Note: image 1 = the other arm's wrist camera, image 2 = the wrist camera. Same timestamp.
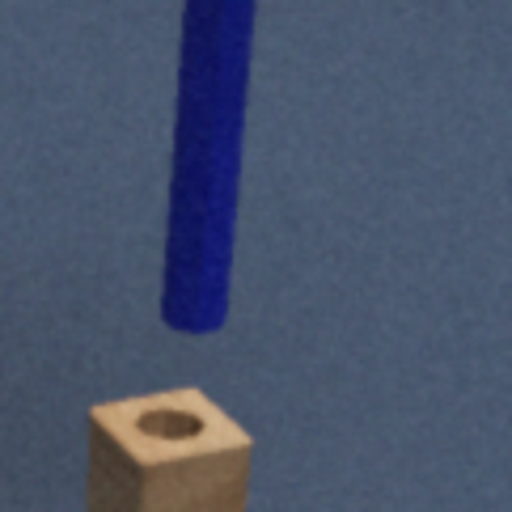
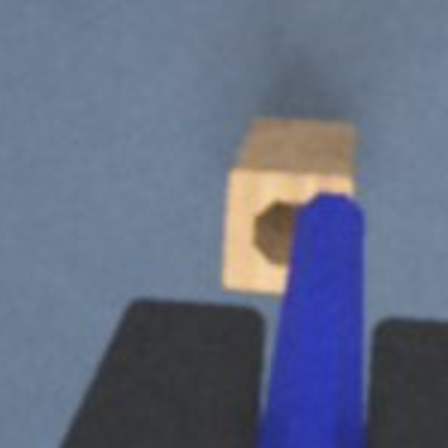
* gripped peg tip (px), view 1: [193, 319]
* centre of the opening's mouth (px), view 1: [169, 423]
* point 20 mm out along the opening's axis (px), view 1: [178, 271]
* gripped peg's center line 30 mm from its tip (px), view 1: [212, 85]
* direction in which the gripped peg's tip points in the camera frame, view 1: [-0.02, 0.89, 0.46]
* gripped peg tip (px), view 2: [330, 224]
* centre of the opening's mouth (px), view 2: [287, 234]
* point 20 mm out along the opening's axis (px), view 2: [275, 289]
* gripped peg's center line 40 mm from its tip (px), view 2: [316, 380]
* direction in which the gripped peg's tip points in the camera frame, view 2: [0.04, -0.19, 0.98]
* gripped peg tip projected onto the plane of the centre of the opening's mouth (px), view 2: [332, 198]
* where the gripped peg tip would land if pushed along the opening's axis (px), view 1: [188, 398]

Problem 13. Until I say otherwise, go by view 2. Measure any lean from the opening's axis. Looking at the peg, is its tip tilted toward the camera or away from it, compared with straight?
toward

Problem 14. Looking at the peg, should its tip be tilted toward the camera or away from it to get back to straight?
away

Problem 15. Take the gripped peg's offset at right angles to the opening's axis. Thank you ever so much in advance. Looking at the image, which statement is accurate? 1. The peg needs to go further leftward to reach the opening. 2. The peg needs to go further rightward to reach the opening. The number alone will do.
1

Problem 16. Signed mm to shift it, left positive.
4.8 mm

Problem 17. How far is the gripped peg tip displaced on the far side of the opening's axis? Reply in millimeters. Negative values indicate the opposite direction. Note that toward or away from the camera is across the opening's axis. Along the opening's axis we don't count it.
-5.3

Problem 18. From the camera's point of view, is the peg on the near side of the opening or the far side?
The near side.
